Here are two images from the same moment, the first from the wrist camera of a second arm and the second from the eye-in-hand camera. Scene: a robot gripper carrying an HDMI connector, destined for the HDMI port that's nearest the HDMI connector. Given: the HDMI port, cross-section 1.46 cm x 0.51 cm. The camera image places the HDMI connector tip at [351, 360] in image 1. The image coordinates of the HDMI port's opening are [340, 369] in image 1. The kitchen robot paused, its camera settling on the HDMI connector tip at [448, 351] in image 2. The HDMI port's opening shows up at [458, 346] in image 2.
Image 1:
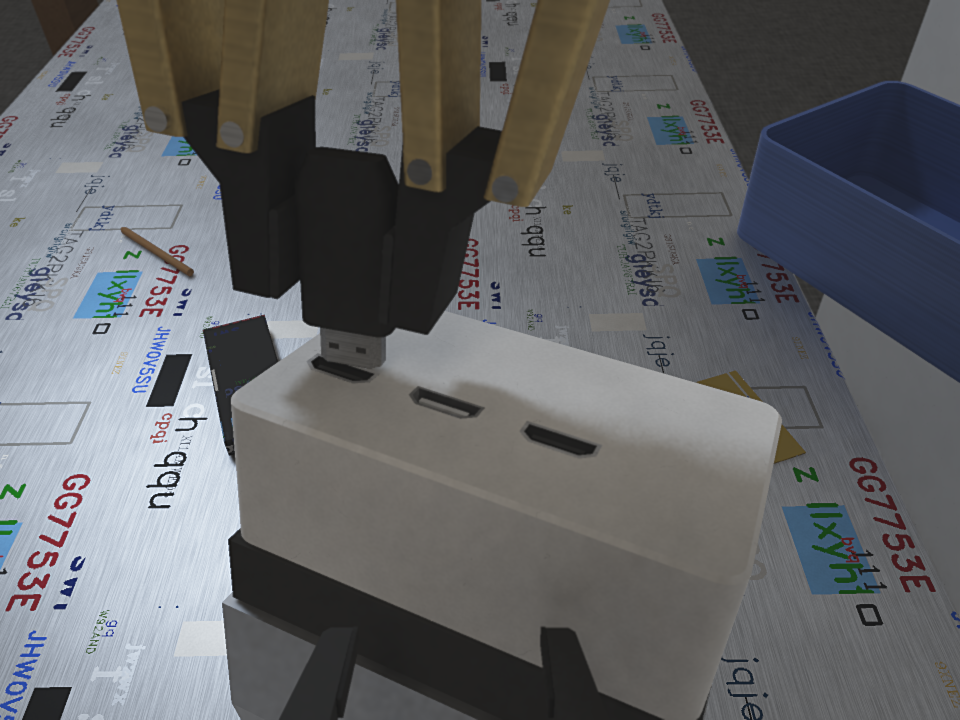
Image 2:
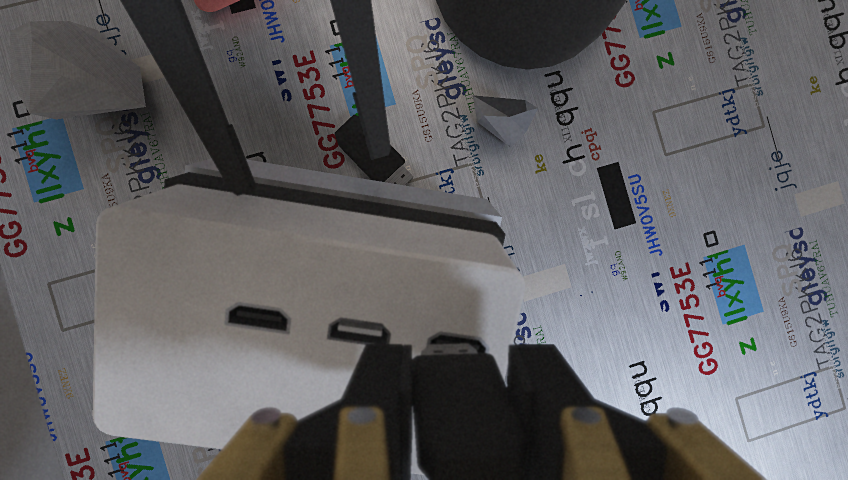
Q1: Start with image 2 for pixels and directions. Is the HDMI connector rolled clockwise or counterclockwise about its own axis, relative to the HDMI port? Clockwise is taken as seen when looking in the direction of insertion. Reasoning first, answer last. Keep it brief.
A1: Across its leading end, its midline runs from [420, 352] to [476, 350]
Matched to the HDMI port, that would run from [421, 348] to [475, 355]
So it's rolled about 10° counterclockwise
So: Counterclockwise

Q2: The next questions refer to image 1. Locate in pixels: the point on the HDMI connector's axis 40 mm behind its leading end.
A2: [347, 180]

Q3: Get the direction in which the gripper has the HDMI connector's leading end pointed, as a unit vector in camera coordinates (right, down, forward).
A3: [-0.06, 0.87, 0.49]

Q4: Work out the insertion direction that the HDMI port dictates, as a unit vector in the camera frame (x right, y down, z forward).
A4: [-0.09, 0.86, 0.50]

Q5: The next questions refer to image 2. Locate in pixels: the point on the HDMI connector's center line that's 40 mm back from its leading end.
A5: [473, 454]

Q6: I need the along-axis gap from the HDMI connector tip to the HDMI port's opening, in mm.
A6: 2.9 mm

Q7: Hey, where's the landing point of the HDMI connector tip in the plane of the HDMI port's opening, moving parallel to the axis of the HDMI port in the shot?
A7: [447, 346]

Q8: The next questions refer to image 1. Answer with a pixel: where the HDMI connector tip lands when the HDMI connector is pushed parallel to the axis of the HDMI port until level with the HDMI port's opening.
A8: [351, 372]
